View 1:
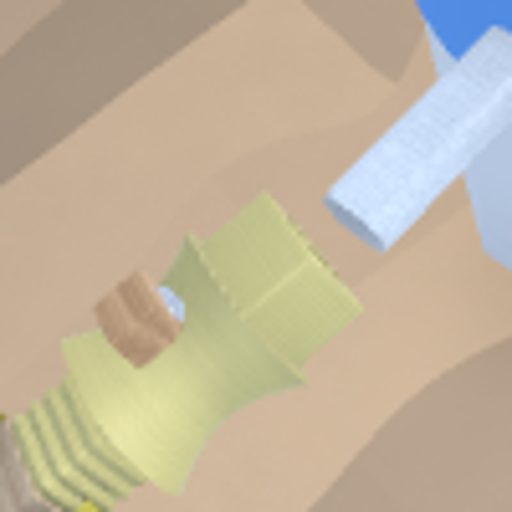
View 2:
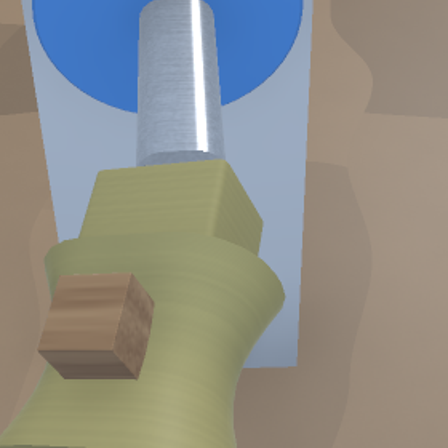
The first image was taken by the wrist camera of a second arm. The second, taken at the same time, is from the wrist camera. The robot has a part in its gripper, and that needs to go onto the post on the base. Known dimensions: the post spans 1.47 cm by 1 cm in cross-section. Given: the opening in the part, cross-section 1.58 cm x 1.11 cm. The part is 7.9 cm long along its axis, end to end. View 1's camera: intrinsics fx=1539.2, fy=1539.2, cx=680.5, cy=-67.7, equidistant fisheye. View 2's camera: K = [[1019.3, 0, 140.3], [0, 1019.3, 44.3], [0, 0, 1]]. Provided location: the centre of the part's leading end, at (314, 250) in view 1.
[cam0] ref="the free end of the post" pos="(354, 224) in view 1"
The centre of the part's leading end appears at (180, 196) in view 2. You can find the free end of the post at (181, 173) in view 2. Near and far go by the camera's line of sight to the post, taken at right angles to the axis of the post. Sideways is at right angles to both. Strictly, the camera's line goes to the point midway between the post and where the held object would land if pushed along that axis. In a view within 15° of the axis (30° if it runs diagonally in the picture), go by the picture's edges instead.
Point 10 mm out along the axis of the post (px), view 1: (314, 265)
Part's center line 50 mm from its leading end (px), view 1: (94, 437)
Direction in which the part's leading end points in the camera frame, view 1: [0.74, -0.63, 0.25]
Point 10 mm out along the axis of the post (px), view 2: (182, 218)
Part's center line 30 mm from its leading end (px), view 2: (138, 382)
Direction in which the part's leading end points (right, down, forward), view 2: [0.21, -0.73, 0.65]
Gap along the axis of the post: 8.8 mm
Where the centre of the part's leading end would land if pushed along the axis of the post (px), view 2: (179, 157)
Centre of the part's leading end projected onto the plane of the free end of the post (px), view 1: (349, 213)

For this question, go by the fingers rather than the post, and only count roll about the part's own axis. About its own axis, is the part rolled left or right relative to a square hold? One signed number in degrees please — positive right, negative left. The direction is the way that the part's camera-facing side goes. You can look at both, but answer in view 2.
-26

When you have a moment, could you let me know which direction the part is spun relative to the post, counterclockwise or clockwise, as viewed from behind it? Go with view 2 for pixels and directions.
Counterclockwise

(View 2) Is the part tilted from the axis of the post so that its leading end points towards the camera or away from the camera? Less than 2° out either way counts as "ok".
Towards

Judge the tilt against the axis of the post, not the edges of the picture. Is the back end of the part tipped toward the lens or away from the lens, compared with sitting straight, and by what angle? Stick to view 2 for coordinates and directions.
Away from the lens, 12°

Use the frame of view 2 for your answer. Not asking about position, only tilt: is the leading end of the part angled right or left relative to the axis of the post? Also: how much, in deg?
Right, 12°

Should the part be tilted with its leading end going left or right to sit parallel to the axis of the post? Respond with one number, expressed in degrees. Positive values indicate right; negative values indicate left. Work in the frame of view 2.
-12

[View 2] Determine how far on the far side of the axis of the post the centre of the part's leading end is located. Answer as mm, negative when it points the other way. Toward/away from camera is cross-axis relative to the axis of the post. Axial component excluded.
-3.5

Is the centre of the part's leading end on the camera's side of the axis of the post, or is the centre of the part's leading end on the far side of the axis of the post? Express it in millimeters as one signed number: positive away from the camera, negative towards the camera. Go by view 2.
-3.5

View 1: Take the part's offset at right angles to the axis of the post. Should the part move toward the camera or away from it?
away

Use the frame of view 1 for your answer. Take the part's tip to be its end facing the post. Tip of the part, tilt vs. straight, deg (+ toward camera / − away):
16°

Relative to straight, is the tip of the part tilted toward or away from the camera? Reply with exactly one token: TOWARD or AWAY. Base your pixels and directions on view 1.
TOWARD
